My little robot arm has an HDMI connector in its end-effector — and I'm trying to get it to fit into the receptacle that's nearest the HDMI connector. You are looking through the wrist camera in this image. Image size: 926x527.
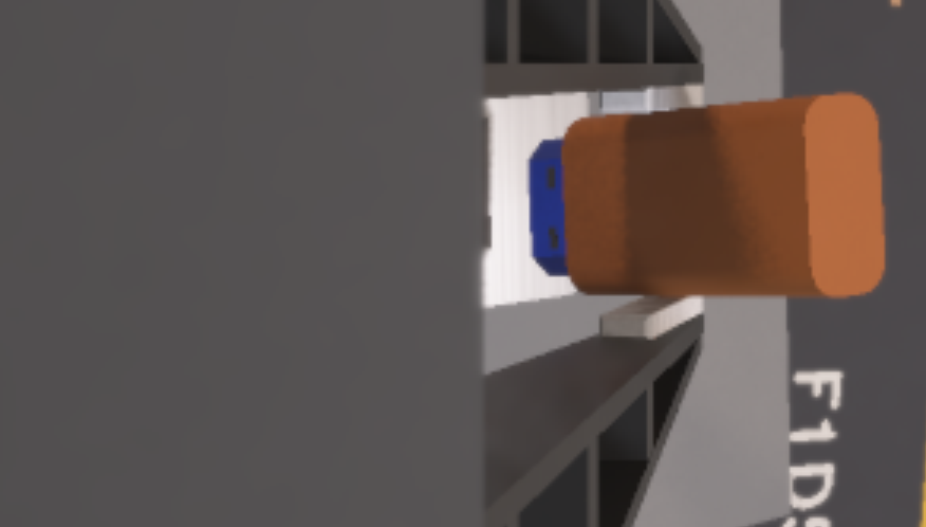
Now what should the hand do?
Tilt the HDMI connector's back end 5° toward the bottom of the picture and 2° nearer to the camera, pivoting on its tip. Move the HDMI connector 0.0016 m toward the top of the picture and 0.0033 m nearer to the camera. Then guide it straight in.
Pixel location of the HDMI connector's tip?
(547, 207)
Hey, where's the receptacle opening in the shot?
(469, 184)
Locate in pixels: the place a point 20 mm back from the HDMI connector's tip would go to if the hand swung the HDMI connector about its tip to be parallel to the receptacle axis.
(659, 218)
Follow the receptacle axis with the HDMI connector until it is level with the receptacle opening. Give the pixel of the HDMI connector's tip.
(495, 202)
